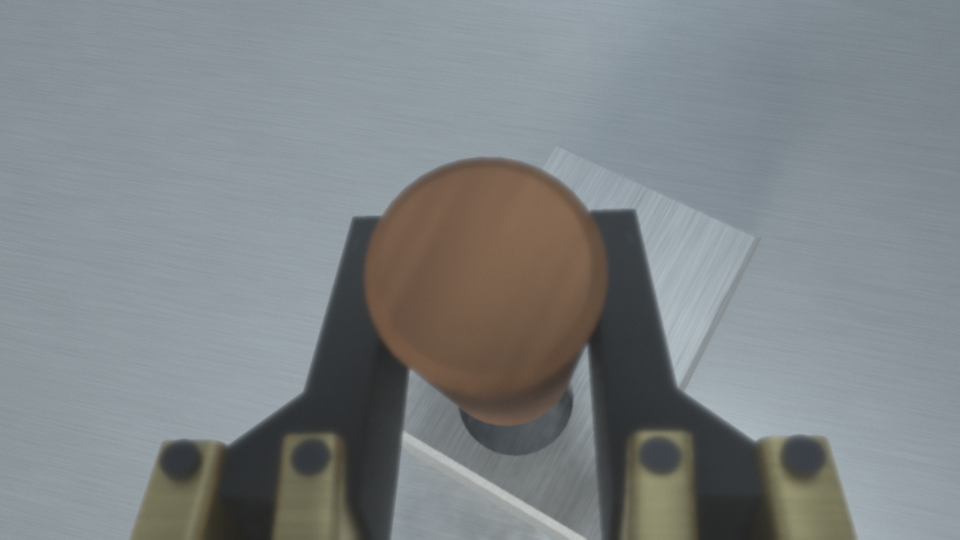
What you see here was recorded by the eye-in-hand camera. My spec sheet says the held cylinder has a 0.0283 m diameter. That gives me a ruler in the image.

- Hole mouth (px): (515, 397)
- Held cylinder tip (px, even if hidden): (506, 358)
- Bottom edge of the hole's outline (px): (516, 455)
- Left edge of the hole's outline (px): (457, 398)
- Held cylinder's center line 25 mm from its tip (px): (502, 340)
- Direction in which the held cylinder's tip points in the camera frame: [0.07, 0.23, 0.97]
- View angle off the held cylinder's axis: 7 degrees
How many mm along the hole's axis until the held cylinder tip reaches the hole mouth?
Hard to tell when looking along the axis: roughly 16 to 38 mm. A side view would settle it.
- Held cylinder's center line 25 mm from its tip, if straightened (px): (498, 323)
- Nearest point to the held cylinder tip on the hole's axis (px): (507, 363)
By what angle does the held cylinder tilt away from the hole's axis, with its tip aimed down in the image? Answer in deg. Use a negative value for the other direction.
-8
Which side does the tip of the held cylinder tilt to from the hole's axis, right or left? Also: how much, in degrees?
1 degree left
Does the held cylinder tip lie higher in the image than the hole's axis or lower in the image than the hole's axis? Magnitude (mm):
1.2 mm higher
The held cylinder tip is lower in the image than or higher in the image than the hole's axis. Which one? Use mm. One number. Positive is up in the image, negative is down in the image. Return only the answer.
1.2
